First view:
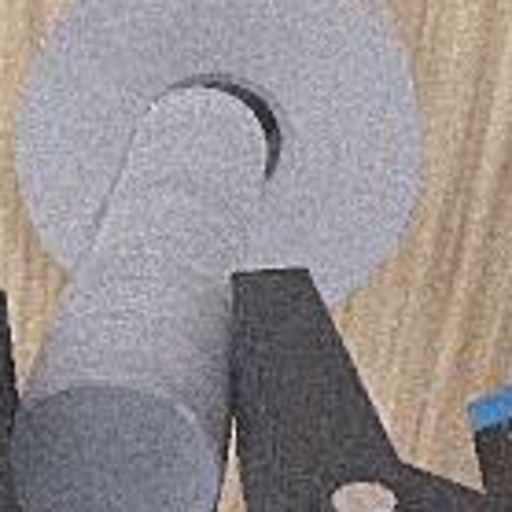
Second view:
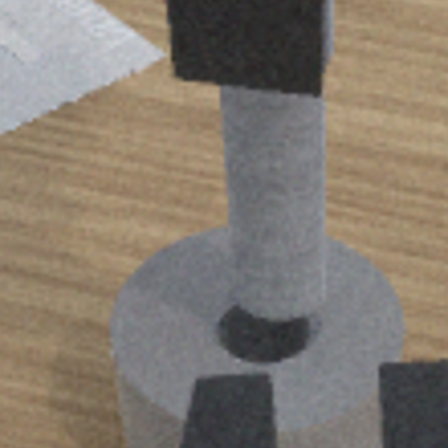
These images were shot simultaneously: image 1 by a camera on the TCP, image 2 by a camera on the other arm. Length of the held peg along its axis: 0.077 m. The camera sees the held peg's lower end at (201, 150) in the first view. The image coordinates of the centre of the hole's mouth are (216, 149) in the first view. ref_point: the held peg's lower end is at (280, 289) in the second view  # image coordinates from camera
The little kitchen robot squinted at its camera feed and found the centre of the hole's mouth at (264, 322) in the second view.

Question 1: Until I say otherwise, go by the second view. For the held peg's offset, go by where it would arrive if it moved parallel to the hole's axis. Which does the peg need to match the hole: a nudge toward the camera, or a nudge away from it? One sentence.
It needs a nudge toward the camera.
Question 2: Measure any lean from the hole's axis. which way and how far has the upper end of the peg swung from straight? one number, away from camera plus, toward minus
+4°
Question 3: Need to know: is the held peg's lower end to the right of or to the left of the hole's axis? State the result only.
right
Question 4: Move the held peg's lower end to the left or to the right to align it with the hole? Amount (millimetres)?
left, 3.3 mm
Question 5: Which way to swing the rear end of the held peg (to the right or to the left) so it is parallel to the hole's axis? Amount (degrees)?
right, 2 degrees
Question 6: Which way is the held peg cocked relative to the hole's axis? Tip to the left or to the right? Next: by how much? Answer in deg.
right, 2 degrees
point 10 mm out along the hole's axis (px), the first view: (212, 175)
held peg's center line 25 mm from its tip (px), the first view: (178, 230)
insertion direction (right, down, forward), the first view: [0.08, -0.51, 0.86]
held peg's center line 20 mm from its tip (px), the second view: (276, 205)
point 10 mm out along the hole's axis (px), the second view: (263, 286)
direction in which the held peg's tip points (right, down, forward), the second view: [-0.01, 0.67, 0.74]
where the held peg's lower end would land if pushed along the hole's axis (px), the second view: (280, 319)
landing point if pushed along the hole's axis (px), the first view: (204, 129)
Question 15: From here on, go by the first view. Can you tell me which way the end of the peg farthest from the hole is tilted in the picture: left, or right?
Left
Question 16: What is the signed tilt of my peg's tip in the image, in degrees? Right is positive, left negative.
3°
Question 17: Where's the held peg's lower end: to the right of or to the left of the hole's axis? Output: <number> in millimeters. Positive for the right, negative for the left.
-2.1
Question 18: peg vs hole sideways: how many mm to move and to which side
2.1 mm, right
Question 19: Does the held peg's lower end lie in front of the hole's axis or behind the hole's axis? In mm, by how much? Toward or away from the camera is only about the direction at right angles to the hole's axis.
in front, 2.8 mm
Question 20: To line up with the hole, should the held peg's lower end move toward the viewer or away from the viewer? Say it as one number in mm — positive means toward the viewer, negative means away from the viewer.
-2.8
